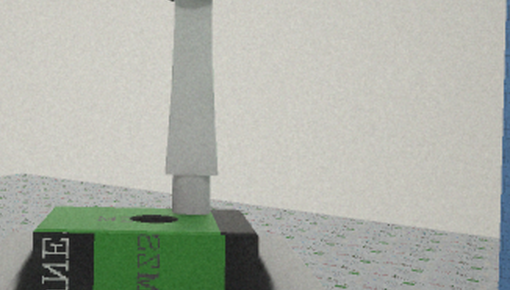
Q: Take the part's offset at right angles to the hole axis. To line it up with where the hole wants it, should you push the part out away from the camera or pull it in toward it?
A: Pull in
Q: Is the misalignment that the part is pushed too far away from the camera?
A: Yes
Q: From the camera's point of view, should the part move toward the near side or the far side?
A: Toward the near side.
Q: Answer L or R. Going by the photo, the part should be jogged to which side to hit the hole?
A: L
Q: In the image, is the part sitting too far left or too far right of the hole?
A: Right
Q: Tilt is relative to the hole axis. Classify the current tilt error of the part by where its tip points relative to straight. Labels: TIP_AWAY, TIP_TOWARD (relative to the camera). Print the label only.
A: TIP_TOWARD
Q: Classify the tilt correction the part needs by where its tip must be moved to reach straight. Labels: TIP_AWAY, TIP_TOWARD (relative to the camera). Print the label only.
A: TIP_AWAY
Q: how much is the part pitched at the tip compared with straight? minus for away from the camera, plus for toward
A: +6°
